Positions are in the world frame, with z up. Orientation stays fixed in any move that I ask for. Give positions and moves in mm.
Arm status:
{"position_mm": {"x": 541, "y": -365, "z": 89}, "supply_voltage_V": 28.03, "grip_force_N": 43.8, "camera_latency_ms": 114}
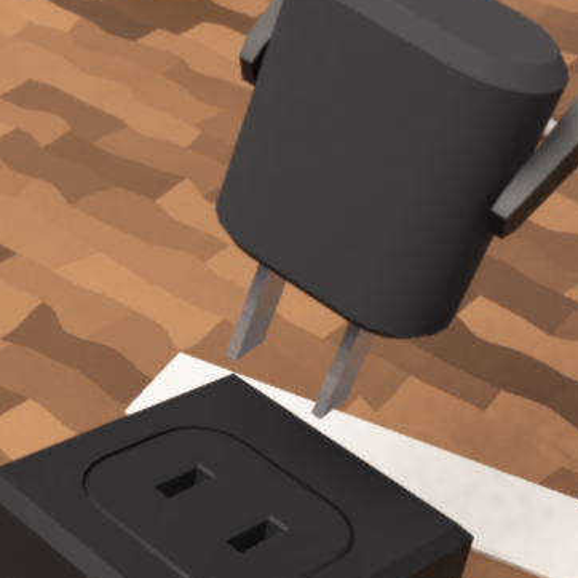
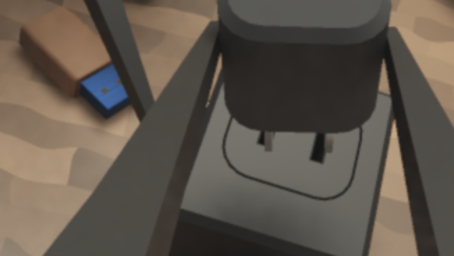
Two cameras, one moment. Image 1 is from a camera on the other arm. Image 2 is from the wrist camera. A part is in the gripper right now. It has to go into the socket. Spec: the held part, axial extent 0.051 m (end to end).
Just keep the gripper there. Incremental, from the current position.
{"x": 0, "y": 0, "z": 0}
